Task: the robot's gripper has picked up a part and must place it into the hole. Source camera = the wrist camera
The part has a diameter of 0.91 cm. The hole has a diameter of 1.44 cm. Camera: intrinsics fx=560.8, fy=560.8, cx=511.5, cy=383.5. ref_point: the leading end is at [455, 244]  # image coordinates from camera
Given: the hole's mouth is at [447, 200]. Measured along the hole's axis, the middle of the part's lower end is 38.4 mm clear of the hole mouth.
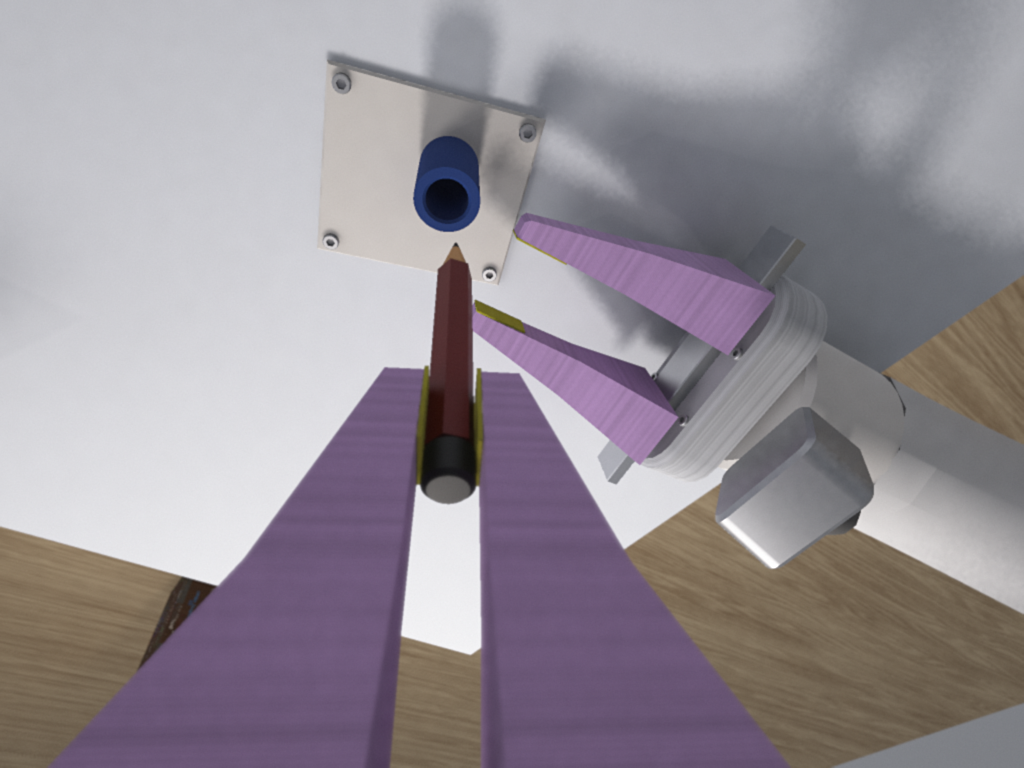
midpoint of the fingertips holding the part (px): [452, 389]
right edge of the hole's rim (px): [468, 202]
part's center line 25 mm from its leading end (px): [454, 290]
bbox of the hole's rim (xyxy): [425, 179, 468, 221]
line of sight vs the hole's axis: 22°
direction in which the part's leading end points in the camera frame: [-0.06, -0.65, 0.76]
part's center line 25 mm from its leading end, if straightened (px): [454, 290]
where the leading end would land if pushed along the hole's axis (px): [457, 190]
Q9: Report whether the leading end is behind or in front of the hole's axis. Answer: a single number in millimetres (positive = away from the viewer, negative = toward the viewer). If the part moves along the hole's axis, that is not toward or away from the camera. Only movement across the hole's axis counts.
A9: -3.8
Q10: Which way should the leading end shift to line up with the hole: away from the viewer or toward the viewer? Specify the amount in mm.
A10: 3.8 mm away
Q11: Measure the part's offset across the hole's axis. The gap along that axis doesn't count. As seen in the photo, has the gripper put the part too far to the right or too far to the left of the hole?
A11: It has put it too far to the right.
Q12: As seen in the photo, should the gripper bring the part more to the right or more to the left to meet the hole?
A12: It should bring it more to the left.
